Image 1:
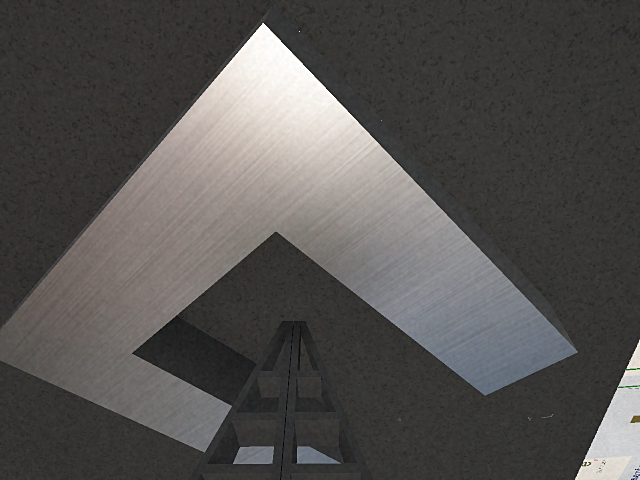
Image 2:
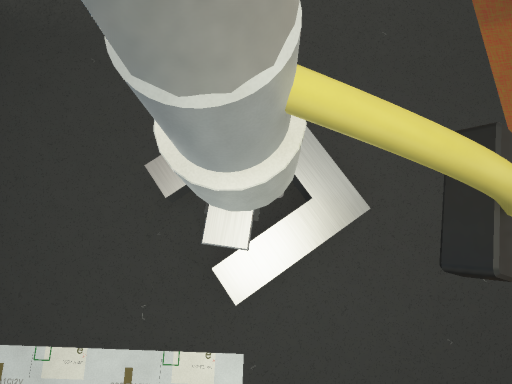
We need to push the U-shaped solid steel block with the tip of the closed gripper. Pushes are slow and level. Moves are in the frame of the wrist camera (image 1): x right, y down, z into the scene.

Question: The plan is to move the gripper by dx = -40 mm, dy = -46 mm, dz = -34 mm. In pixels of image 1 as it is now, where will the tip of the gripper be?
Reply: (109, 153)

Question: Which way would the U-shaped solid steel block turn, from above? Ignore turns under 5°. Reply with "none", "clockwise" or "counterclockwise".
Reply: none
